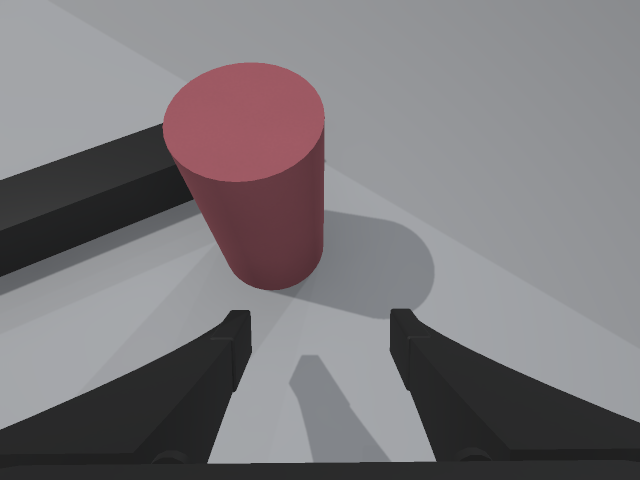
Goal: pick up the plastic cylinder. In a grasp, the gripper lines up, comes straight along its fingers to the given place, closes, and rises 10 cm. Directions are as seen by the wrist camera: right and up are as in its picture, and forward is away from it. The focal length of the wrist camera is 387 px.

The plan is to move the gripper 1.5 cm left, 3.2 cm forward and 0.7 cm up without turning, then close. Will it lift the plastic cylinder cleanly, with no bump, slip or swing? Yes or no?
No
